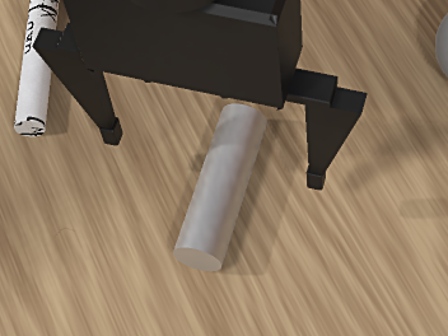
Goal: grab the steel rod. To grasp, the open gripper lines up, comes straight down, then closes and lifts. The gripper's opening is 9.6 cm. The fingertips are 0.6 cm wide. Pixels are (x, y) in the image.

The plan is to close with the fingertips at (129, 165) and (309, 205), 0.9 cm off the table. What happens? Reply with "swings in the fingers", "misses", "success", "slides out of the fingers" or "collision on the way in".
success
